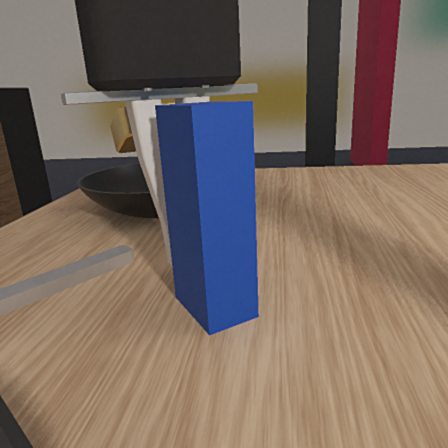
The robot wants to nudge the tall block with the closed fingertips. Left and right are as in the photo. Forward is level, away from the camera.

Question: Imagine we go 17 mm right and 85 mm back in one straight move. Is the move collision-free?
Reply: No
